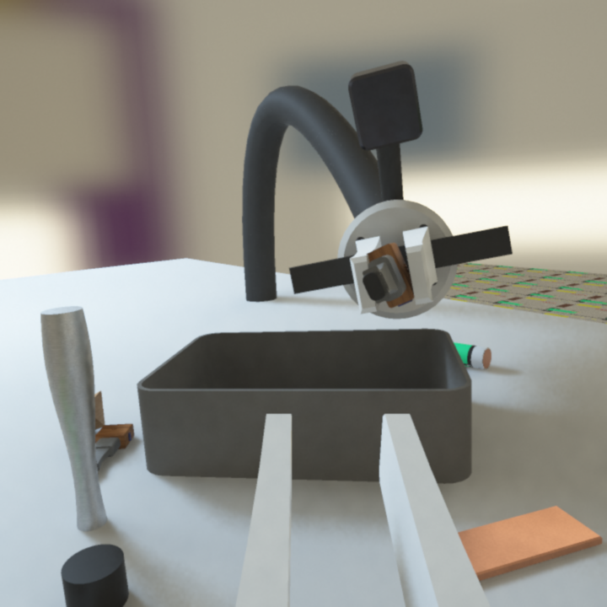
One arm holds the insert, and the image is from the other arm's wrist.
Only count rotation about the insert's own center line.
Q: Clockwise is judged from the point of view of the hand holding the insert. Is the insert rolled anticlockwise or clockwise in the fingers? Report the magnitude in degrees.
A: 14° clockwise
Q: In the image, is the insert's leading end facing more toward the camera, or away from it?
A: Toward
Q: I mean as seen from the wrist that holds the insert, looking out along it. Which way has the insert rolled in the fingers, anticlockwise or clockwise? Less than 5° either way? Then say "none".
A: Clockwise
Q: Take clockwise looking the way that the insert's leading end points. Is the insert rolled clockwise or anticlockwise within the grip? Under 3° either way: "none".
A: Clockwise
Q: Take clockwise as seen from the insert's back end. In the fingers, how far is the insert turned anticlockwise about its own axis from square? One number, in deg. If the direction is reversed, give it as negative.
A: -14
